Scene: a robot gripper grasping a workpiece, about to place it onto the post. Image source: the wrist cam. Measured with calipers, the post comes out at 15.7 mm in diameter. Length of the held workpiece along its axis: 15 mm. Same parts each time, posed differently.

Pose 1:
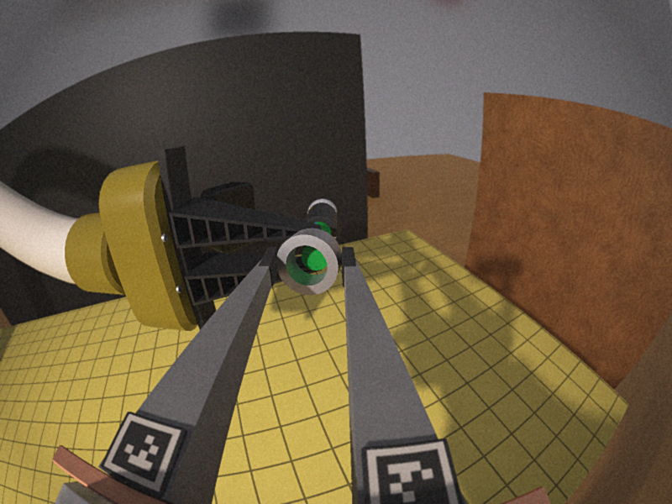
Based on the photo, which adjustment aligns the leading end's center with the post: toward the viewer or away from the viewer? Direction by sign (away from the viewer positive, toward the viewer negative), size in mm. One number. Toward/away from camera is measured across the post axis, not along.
2.2
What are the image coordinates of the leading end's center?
(313, 256)
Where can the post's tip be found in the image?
(315, 257)
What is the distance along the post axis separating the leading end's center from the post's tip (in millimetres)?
3.3

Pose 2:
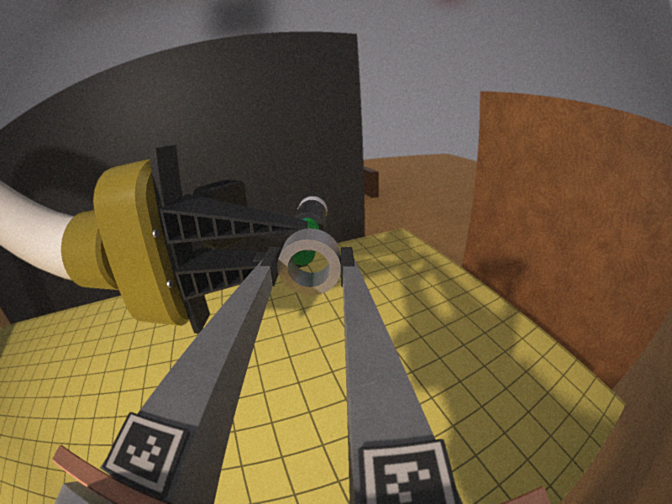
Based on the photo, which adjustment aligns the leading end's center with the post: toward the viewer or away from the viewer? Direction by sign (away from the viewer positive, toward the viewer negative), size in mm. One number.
2.5
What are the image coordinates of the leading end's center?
(311, 255)
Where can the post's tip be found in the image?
(301, 252)
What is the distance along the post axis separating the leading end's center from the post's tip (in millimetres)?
5.6

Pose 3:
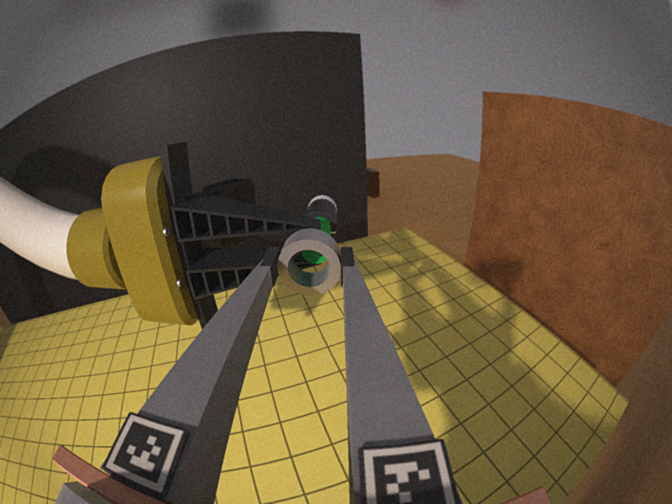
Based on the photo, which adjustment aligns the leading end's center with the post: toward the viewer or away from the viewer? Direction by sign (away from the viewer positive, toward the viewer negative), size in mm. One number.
0.1
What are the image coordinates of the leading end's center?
(311, 255)
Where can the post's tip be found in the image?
(315, 251)
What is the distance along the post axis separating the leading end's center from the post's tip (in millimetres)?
6.3

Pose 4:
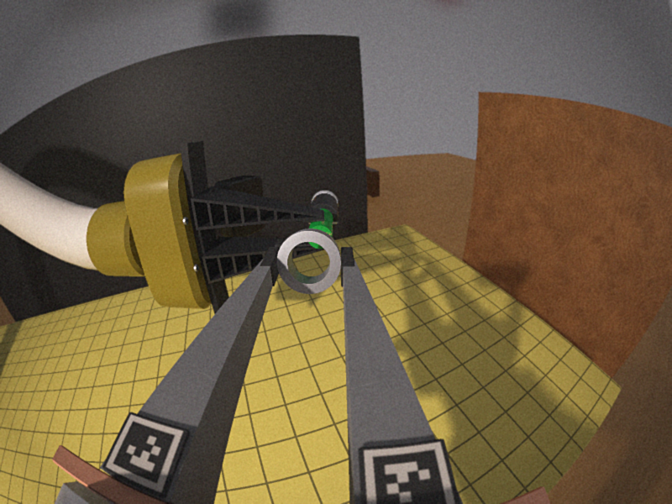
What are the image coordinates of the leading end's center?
(311, 257)
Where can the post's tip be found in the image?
(319, 237)
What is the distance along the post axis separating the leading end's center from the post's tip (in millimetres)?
28.3

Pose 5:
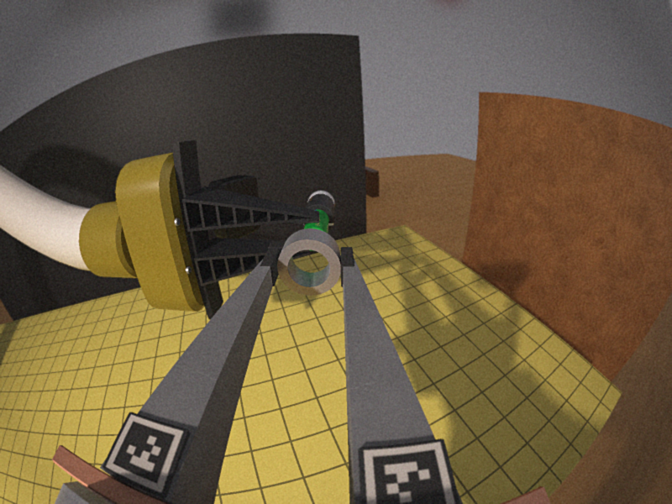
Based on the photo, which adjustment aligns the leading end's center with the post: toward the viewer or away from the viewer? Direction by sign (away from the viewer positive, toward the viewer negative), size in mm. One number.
0.0
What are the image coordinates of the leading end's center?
(311, 255)
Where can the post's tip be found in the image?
(314, 239)
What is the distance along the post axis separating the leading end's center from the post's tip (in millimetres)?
22.1

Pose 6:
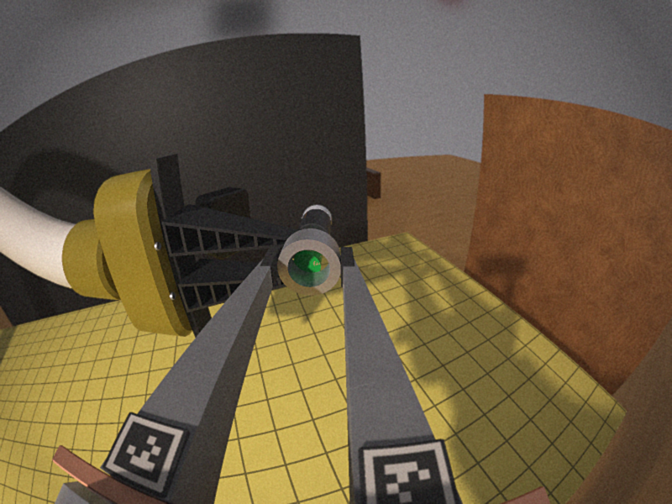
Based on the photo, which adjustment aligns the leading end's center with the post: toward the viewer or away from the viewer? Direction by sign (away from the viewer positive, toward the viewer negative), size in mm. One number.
7.5
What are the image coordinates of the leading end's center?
(311, 255)
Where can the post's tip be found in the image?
(306, 266)
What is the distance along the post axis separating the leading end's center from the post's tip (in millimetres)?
0.3

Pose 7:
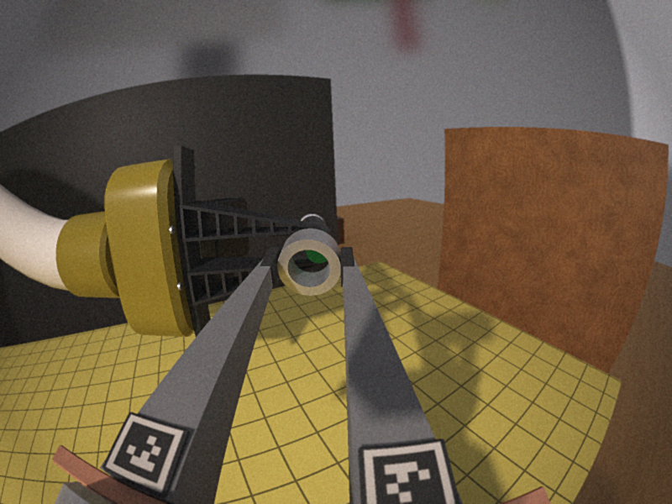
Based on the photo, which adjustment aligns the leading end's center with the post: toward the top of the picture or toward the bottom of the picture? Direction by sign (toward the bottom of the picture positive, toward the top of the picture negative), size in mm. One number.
1.2
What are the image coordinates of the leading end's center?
(311, 255)
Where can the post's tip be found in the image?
(319, 250)
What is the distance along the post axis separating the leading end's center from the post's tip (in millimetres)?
15.1
